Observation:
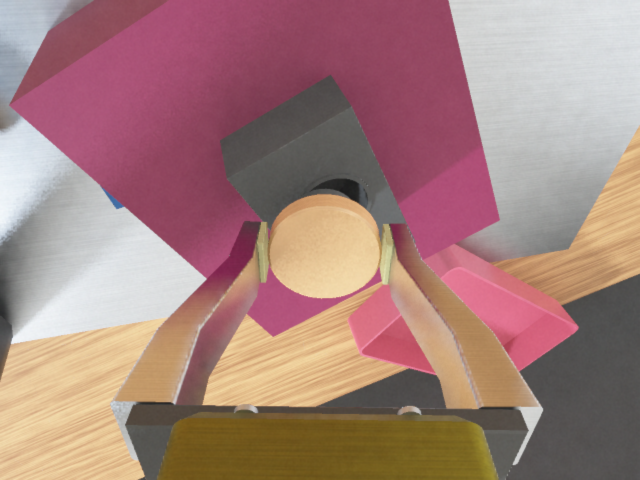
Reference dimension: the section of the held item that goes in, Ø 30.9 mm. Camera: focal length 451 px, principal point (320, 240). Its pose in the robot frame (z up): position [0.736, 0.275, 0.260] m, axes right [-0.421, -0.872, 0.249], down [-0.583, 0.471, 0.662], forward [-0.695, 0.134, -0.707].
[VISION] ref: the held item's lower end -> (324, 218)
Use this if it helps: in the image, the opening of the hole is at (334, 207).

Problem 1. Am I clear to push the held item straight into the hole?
Not yet. Swing the held item's rear end 11° right and 13° away from the camera, pivoting on its leading end. Move the held item 5.7 mm right and 1.9 mm away from the camera. Then guide it straight in.

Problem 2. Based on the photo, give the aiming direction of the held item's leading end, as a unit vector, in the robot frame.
[-0.25, -0.16, -0.96]

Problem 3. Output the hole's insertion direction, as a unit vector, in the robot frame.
[0.00, 0.00, -1.00]

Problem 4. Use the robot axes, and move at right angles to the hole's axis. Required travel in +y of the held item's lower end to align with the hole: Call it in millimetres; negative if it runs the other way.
-5.4

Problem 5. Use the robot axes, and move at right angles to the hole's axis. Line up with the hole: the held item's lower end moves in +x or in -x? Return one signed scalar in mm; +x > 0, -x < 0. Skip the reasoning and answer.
-2.7

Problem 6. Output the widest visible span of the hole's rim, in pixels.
71 px

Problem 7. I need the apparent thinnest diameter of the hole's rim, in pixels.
53 px

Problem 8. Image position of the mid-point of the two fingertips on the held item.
(324, 242)

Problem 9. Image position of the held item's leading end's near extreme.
(313, 190)

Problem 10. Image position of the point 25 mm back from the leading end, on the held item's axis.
(324, 252)

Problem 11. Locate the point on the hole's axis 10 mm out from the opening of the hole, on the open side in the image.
(340, 222)

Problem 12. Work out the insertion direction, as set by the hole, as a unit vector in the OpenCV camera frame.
[-0.25, -0.66, 0.71]

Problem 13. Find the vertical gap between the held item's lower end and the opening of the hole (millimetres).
5.8 mm

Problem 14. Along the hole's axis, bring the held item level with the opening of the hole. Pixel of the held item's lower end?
(320, 210)
